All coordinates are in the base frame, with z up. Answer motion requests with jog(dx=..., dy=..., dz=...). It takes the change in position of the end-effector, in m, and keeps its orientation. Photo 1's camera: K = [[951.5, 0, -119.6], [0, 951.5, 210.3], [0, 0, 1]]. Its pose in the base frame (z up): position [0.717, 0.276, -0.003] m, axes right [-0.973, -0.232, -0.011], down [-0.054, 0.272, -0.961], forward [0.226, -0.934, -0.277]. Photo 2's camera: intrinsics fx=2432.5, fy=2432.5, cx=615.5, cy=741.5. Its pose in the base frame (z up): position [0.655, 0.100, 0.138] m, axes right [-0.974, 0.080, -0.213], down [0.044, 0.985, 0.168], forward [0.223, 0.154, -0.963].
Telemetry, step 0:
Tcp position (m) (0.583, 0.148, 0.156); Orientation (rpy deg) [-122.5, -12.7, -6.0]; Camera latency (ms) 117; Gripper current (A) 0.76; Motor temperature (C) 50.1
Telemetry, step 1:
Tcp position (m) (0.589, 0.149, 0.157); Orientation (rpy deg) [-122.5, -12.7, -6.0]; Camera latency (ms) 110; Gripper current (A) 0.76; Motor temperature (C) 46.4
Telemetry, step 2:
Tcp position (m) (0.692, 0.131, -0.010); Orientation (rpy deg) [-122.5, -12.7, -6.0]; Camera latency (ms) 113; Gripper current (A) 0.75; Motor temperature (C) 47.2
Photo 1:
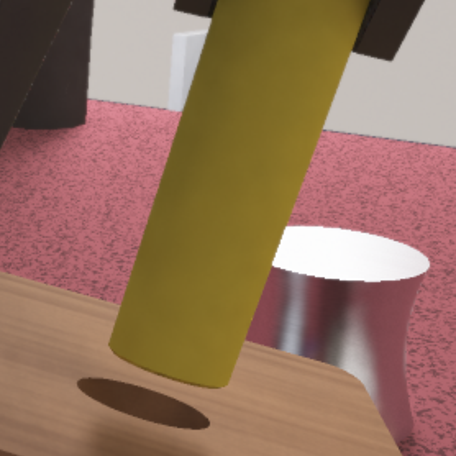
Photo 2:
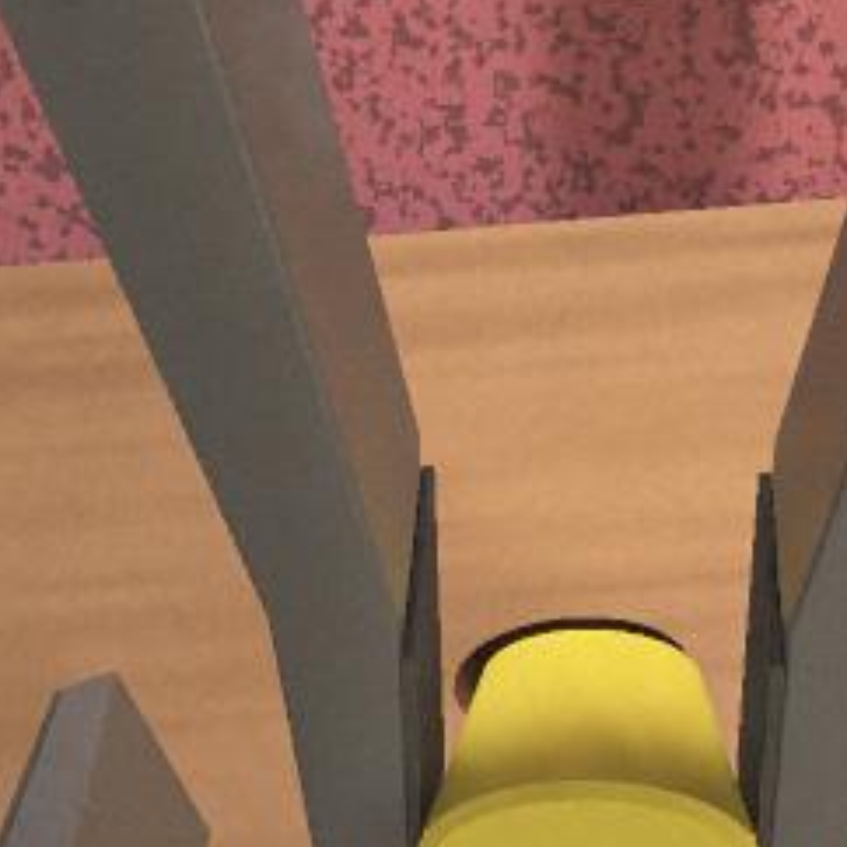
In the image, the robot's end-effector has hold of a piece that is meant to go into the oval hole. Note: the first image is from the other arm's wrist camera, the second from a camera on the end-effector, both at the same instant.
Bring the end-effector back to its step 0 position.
jog(dx=-0.109, dy=0.017, dz=0.166)
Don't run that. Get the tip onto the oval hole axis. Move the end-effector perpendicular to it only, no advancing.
jog(dx=0.002, dy=0.001, dz=0.000)
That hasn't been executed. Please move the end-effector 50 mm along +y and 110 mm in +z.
jog(dx=0.000, dy=0.050, dz=0.110)
